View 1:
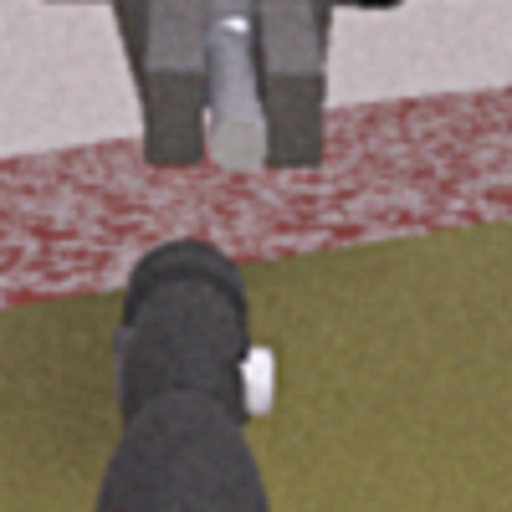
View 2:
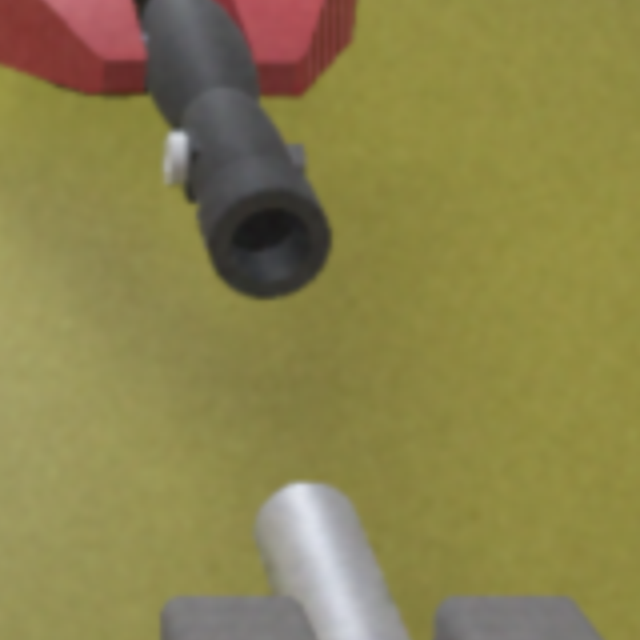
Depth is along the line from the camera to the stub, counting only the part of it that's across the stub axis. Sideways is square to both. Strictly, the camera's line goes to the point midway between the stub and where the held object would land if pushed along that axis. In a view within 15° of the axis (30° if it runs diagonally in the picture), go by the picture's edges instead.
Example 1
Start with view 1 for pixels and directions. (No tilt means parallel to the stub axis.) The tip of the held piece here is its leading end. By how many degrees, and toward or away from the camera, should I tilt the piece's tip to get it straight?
2 degrees, toward the camera.
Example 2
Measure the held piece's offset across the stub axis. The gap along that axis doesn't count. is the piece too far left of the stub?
yes
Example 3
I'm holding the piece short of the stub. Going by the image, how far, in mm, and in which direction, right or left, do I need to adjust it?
7.6 mm, right
